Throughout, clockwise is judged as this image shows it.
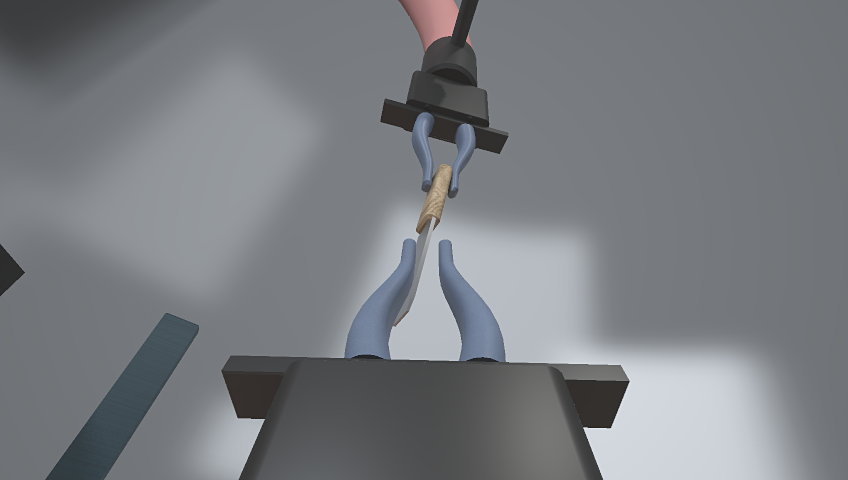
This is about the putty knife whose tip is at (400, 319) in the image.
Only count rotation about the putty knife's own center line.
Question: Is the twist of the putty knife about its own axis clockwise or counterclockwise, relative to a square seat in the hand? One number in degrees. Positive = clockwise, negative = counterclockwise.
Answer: 11

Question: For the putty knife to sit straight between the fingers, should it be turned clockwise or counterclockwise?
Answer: counterclockwise
